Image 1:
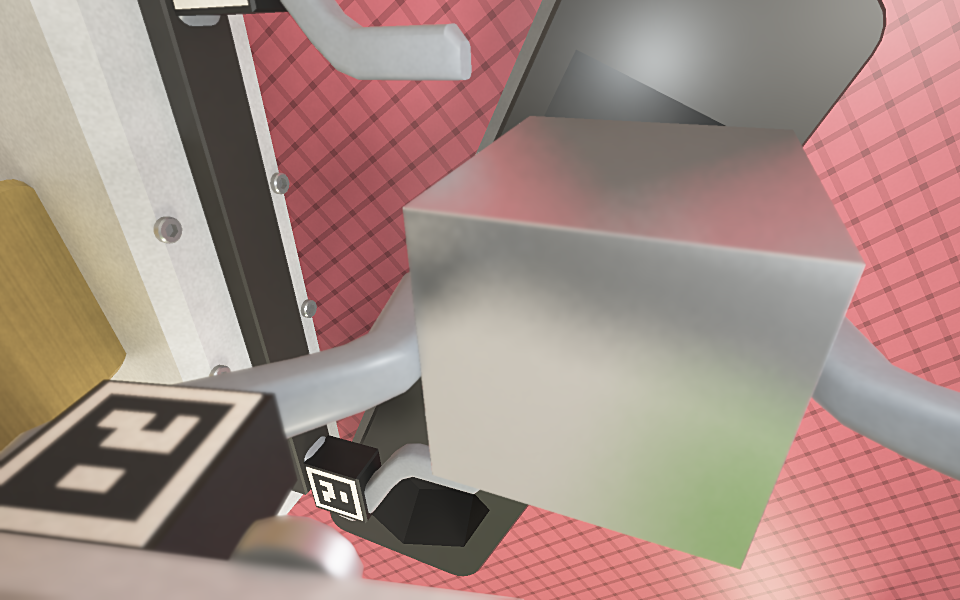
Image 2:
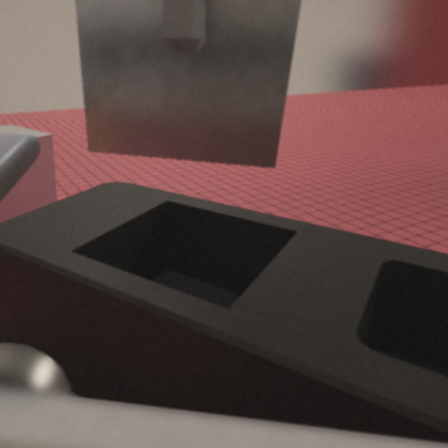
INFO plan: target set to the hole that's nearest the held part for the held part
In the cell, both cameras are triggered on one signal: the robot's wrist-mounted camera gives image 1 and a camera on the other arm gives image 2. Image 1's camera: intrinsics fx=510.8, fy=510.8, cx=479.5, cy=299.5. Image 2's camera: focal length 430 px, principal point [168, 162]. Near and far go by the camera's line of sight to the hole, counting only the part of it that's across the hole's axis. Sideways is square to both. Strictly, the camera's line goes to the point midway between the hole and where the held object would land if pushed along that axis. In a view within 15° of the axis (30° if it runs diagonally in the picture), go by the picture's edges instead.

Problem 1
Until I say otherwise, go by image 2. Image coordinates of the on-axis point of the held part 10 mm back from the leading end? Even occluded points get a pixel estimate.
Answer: [191, 81]
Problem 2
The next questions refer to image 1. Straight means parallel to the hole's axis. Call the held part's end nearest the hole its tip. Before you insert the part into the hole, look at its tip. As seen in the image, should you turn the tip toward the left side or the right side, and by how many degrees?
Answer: The left side, 14 degrees
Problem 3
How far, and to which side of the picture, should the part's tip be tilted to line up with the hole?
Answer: 14° to the left
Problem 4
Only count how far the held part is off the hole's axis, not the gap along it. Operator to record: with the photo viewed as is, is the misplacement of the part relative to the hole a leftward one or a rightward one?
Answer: Rightward
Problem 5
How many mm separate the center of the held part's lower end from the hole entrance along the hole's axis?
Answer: 30.2 mm
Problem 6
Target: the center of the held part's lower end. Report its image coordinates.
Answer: [634, 237]
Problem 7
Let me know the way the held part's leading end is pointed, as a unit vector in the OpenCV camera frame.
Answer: [0.36, -0.49, 0.79]
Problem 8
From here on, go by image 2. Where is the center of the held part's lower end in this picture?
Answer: [189, 122]
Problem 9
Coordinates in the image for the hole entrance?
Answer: [190, 240]
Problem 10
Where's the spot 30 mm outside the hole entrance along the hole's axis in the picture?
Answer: [192, 123]
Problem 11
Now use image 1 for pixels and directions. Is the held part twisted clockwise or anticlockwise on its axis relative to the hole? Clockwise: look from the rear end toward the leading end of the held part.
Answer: Anticlockwise
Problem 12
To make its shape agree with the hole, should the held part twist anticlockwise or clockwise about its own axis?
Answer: Clockwise
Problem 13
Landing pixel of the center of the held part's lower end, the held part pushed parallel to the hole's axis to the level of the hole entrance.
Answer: [617, 186]
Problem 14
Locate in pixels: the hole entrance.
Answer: [614, 189]
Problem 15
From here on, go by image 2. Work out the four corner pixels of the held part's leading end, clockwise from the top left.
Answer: [131, 90], [267, 99], [275, 168], [88, 151]
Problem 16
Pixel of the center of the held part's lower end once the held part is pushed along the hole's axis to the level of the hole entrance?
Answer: [188, 239]
